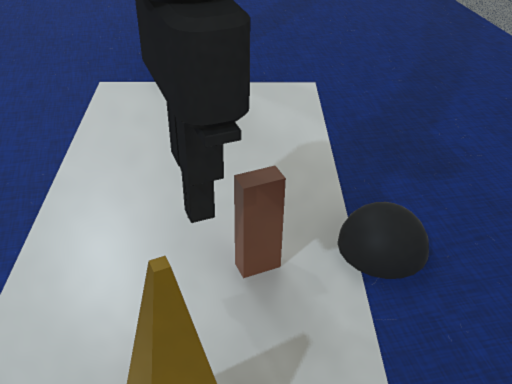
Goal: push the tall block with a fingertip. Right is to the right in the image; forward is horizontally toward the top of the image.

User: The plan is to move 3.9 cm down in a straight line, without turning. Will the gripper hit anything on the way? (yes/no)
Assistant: no
